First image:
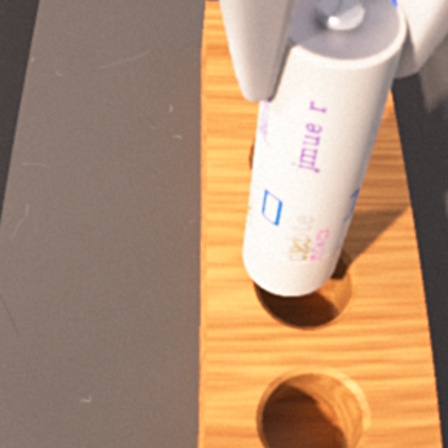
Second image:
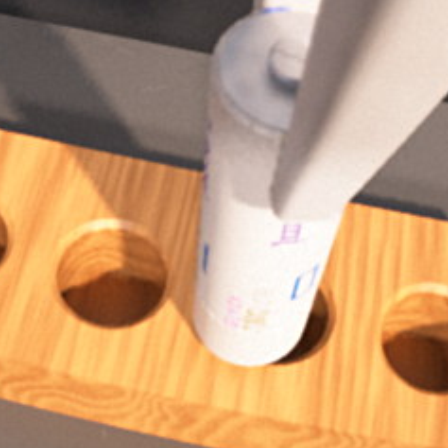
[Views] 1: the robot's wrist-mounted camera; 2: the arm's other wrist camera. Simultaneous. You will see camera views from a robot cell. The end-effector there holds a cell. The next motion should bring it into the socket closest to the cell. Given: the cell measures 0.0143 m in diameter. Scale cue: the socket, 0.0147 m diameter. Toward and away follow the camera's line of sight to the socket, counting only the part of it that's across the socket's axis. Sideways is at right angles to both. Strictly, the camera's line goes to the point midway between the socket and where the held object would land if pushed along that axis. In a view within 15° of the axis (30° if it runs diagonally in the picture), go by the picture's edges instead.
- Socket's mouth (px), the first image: (306, 280)
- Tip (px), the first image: (289, 255)
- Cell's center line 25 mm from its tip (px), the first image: (310, 159)
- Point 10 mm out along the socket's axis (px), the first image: (319, 252)
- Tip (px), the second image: (248, 314)
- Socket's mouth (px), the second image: (275, 307)
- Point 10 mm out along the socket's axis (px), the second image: (289, 271)
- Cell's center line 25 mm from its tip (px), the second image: (268, 217)
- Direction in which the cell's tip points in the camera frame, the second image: [0.07, 0.60, 0.80]
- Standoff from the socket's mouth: 2 mm
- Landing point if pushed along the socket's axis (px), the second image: (246, 320)
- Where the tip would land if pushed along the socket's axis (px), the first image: (287, 260)

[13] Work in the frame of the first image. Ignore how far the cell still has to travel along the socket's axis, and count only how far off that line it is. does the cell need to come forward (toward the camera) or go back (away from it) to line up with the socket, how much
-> forward, 2 mm

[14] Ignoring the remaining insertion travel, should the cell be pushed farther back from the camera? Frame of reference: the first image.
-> No.

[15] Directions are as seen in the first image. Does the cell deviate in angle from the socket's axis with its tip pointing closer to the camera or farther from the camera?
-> Closer

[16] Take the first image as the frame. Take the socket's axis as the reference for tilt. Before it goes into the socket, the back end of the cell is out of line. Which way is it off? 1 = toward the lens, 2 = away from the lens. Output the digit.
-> 2

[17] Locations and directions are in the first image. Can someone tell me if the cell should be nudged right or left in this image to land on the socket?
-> It should be nudged right.

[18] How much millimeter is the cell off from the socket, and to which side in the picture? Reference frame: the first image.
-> 4 mm to the left

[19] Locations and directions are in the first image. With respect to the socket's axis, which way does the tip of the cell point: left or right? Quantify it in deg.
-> 4° right

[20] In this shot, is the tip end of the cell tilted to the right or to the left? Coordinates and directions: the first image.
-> It's tilted to the right.
